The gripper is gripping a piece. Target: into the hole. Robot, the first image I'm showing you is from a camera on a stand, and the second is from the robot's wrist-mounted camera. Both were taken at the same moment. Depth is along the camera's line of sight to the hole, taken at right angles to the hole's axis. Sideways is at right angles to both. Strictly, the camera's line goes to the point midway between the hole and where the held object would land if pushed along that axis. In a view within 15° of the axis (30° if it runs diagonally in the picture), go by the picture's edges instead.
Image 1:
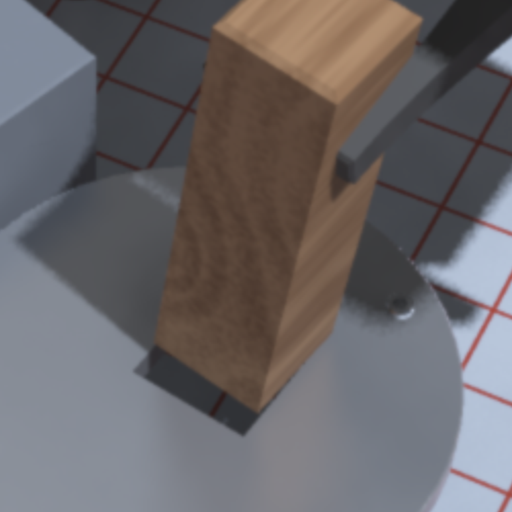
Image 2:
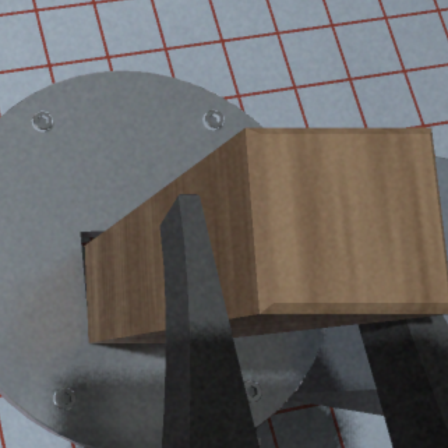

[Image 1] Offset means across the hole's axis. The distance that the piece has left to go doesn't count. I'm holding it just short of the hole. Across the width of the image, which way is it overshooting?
To the right.

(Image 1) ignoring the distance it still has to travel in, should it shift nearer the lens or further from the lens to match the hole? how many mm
nearer the lens, 3.0 mm

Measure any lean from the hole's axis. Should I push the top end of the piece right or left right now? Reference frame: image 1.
Left

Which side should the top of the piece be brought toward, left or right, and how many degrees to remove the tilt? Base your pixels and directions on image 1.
Left, 5°

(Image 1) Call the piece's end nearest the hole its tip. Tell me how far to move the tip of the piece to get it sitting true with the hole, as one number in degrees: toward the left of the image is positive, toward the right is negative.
-5°

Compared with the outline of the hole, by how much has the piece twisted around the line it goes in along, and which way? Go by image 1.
Clockwise, 2°.

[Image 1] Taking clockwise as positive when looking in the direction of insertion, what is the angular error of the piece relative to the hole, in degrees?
2°

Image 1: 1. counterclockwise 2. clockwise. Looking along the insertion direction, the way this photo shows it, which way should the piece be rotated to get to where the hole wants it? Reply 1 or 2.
1
